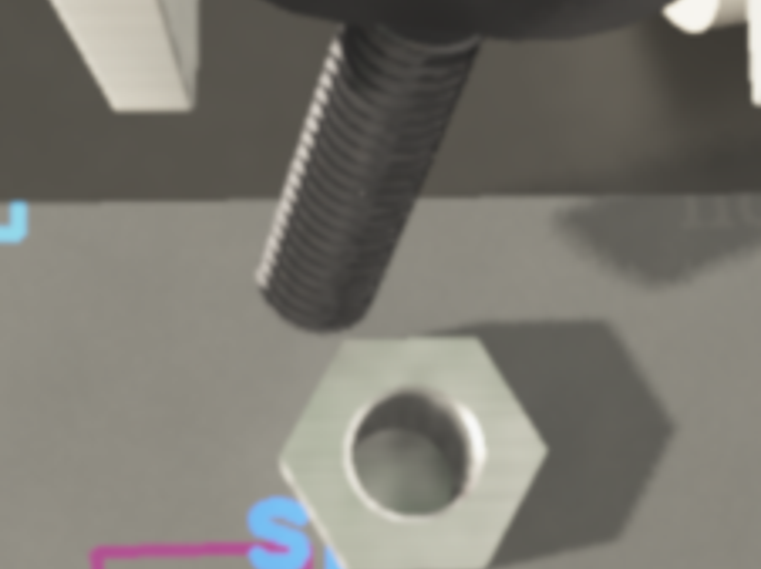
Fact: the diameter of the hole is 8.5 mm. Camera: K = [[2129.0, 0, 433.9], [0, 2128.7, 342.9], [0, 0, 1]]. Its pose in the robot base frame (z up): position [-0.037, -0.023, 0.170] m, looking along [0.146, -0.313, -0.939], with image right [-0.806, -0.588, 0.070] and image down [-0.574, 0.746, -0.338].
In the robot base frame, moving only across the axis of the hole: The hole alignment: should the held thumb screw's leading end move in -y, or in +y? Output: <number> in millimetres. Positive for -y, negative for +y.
-3.9
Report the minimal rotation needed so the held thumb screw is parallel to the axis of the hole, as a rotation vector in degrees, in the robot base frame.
[-25, -5, -2]
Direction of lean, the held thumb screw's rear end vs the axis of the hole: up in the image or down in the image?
Up
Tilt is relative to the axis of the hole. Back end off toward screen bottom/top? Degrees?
Toward screen top, 23°
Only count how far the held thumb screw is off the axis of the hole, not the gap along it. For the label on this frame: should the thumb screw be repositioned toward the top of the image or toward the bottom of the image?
Bottom
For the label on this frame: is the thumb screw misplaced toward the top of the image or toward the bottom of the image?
Top
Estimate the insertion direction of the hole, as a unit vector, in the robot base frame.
[0.11, -0.13, -0.99]
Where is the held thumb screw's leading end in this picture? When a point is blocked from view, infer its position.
[315, 286]
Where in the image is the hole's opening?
[413, 453]
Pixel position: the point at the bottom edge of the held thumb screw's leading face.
[319, 336]
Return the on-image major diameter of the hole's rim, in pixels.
127 px
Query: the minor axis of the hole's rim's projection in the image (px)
125 px
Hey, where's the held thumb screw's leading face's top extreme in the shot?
[310, 238]
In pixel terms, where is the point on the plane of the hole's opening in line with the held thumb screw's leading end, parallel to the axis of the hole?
[313, 303]
